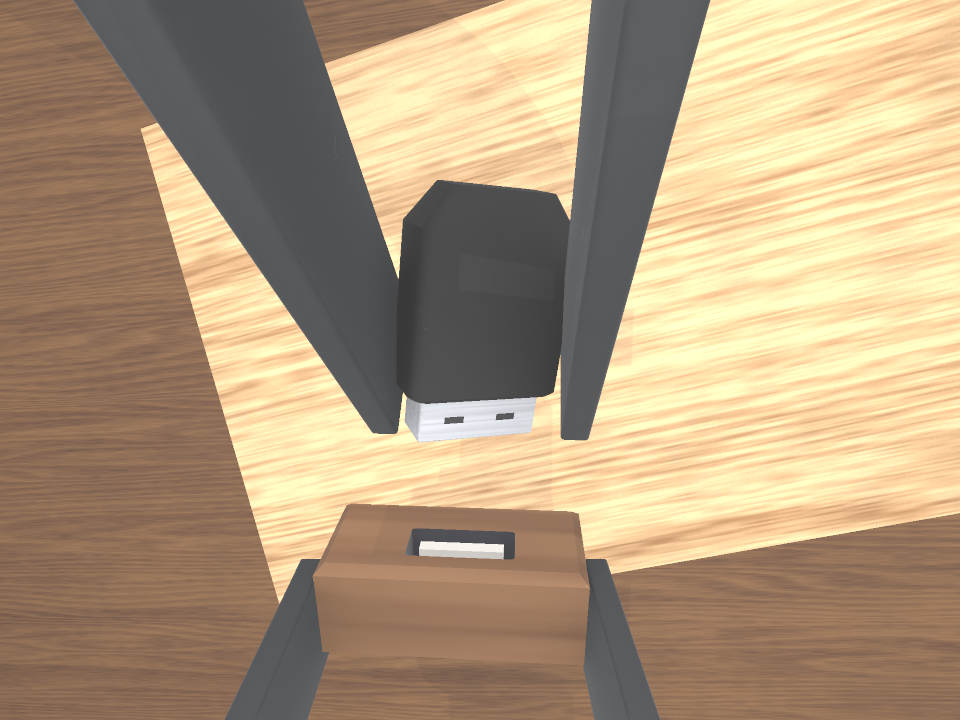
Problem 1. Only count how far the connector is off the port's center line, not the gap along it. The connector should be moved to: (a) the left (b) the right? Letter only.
a

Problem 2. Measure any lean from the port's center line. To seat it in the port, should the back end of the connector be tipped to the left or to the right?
left

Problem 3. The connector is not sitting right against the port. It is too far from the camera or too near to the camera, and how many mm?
Too near to the camera, by 5.1 mm.

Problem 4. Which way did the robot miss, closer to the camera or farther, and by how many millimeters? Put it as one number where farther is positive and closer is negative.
-5.1 mm

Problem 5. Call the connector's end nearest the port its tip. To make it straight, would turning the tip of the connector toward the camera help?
No

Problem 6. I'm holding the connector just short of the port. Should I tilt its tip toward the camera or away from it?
Away from the camera.

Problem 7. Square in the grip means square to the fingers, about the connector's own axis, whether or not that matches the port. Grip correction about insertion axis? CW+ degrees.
+29°

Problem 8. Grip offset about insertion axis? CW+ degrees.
-29°

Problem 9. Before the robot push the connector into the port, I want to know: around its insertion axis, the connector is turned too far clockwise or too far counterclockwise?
Too far counterclockwise

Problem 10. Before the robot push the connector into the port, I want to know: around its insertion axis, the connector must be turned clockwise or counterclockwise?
Clockwise

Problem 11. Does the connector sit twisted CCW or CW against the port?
It sits twisted 27° CCW.
